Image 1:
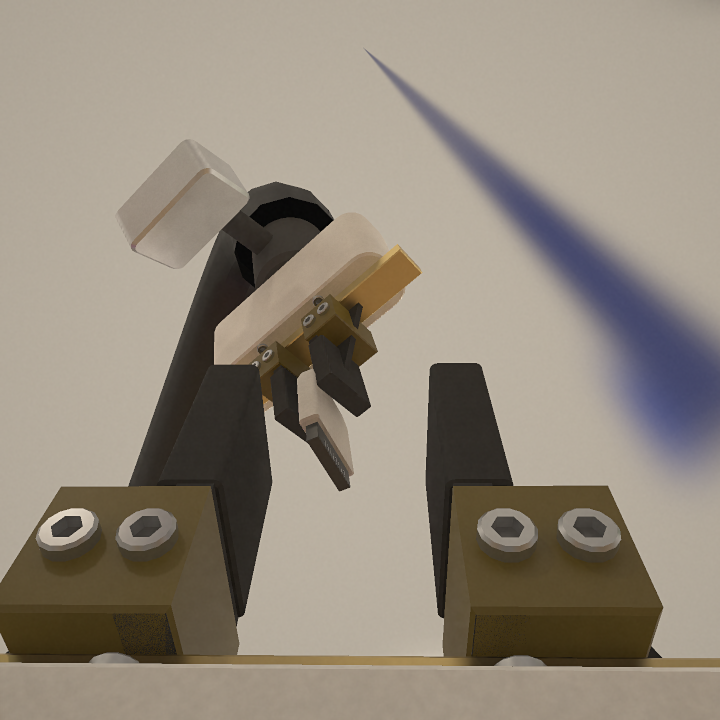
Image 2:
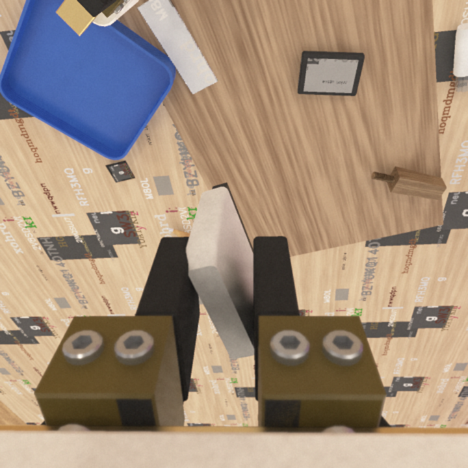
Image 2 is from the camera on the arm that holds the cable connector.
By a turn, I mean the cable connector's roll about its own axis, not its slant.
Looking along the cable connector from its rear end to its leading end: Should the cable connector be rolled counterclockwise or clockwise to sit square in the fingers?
Clockwise

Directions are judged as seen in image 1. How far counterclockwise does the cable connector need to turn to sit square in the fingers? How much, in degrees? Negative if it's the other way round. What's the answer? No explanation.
+17.9

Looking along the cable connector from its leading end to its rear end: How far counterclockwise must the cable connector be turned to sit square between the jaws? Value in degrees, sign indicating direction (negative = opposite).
+17.9

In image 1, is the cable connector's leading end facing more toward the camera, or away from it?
Toward
